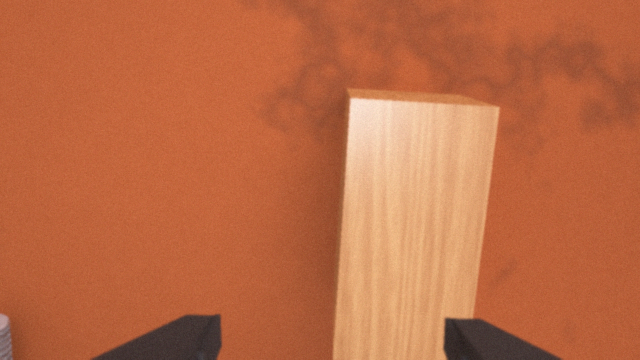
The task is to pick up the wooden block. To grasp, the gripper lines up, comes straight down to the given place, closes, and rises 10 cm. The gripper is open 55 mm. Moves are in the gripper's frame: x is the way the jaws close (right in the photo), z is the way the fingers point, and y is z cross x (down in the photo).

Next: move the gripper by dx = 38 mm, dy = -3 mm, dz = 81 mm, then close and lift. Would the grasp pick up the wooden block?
No.
